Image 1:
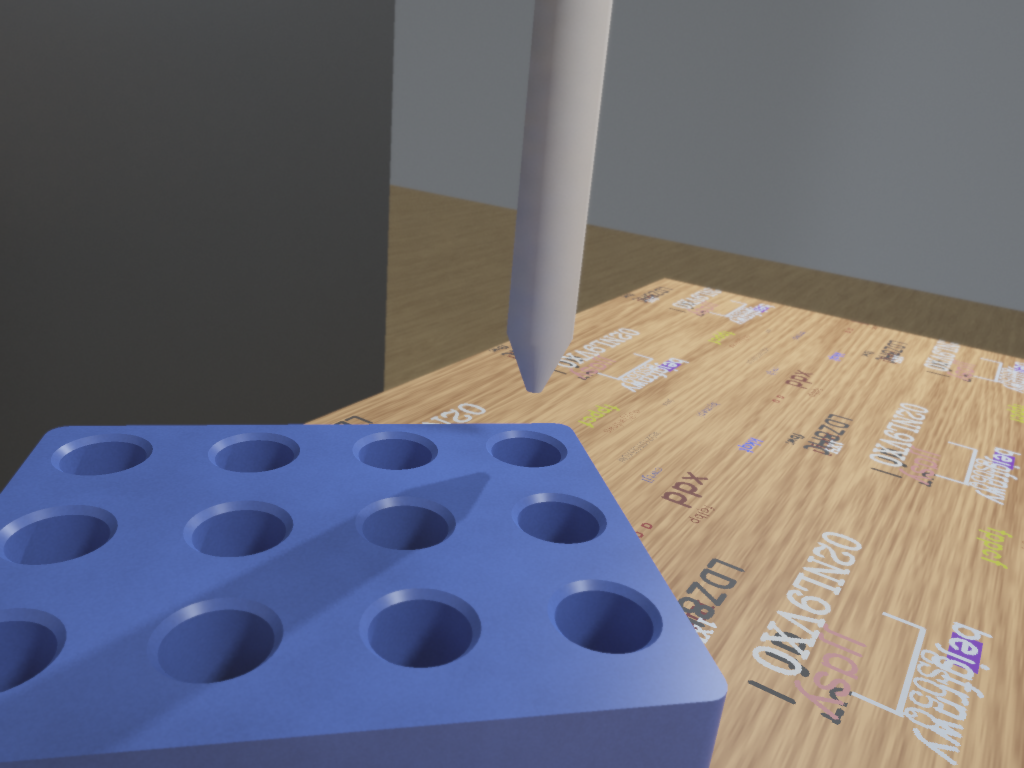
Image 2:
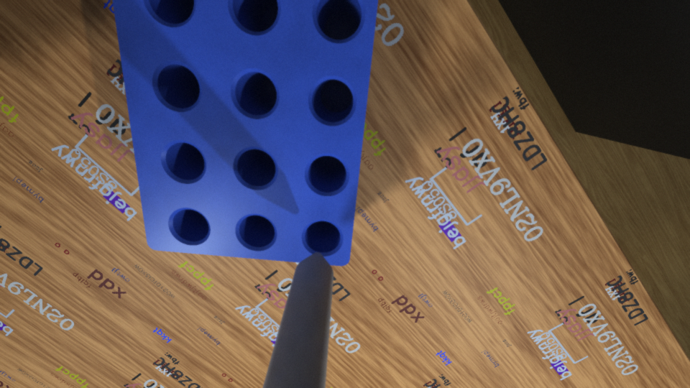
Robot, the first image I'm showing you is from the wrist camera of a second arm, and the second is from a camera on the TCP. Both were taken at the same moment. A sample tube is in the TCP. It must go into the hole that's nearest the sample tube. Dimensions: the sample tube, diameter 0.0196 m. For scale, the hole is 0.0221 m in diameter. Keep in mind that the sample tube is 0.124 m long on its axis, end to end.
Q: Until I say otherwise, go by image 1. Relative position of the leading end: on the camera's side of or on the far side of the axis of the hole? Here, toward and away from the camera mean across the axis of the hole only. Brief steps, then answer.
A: Image 1: leading end at (534, 389), hole at (526, 448)
Image 2: leading end at (317, 255), hole at (322, 238)
Let g be the gap along the axis, d the offset away from image 1's camera, and s the offset to the right in image 1
s ≈ 0.4 mm
In image 1 it looks 17.6 mm out along the axis: 0.9 g + 0.44 d = 17.6
In image 2 it looks -1.1 mm across the axis (right is positive): 0.98 d - 0.18 s = -1.1
Solving: g = 20.1 mm, d = -1.0 mm
Answer: Camera's side

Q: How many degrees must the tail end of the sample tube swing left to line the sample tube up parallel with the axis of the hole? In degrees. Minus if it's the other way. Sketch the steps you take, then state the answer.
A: Leading end at (534, 389)
50 mm back along its center line: (550, 224)
If it were straight, that would be at (551, 225)
The difference has a component of 0.3 px left
At about 3.58 px/mm, that's 0.3 / 3.58 = 0.1 mm
Its tail end leans asin(0.1 / 50) = 0° that way
Answer: 0
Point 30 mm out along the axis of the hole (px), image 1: (535, 358)
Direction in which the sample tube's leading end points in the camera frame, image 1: [-0.08, 0.93, 0.37]
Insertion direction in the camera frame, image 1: [-0.09, 0.92, 0.37]
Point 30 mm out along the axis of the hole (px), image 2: (317, 265)
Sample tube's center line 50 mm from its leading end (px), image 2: (306, 320)
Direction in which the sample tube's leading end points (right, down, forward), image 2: [0.01, -0.34, 0.94]
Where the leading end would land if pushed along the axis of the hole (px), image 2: (320, 238)
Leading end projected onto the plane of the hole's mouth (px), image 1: (527, 449)
